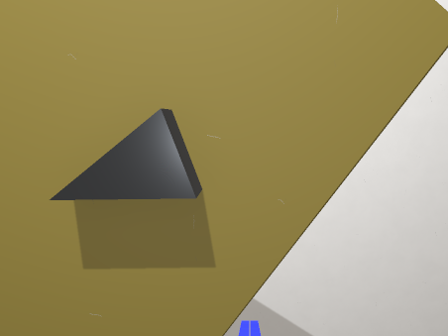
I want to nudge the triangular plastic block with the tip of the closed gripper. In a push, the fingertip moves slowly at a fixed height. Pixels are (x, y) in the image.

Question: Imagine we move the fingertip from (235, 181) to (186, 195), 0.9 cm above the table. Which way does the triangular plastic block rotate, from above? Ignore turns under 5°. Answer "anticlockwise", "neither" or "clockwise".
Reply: clockwise
